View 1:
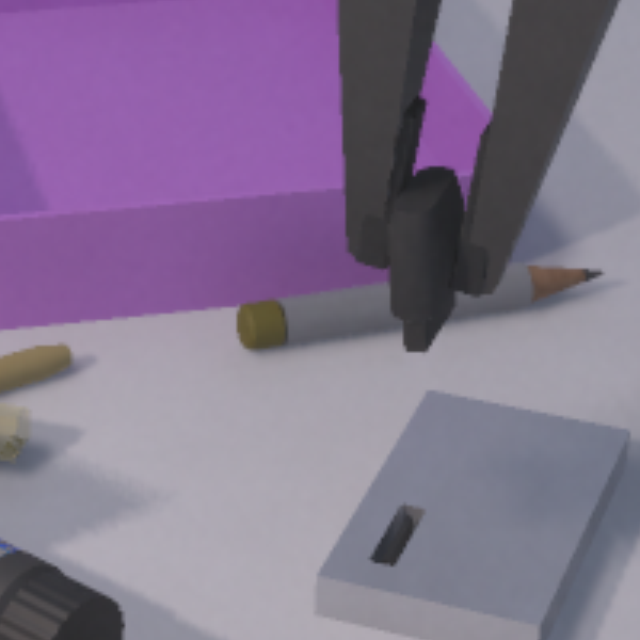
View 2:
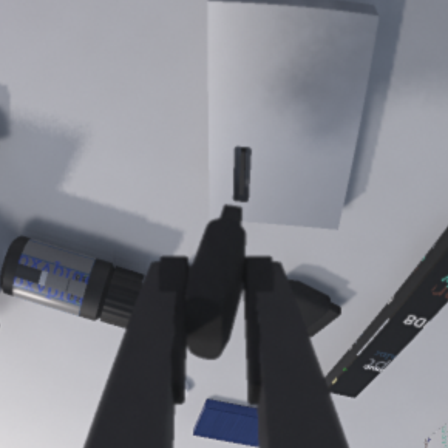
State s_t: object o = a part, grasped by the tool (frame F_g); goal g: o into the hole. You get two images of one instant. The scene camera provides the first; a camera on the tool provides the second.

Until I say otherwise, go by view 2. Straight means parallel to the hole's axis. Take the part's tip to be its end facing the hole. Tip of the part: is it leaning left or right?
Right.
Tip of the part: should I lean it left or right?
Left.
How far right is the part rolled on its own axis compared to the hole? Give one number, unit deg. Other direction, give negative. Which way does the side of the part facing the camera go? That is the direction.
0
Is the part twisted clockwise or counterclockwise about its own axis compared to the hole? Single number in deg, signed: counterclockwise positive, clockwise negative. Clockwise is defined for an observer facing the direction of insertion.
0
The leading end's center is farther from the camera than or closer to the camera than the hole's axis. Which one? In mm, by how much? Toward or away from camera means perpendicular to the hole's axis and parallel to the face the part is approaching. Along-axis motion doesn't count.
11.4 mm closer
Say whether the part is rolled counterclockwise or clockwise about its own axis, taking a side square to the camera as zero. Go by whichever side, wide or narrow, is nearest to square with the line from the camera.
counterclockwise
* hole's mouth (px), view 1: [398, 534]
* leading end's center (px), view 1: [430, 328]
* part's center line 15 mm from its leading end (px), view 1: [427, 256]
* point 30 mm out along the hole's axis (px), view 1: [408, 404]
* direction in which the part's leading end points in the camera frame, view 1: [0.11, 0.85, 0.51]
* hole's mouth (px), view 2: [241, 175]
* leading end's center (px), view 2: [232, 238]
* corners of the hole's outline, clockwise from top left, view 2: [234, 145], [251, 147], [248, 202], [232, 201]
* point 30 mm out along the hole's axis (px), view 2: [233, 241]
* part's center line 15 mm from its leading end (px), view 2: [218, 282]
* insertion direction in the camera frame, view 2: [0.11, -0.76, 0.64]
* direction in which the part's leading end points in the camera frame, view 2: [0.23, -0.74, 0.64]
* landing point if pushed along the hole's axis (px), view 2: [244, 145]
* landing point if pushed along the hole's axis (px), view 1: [416, 505]
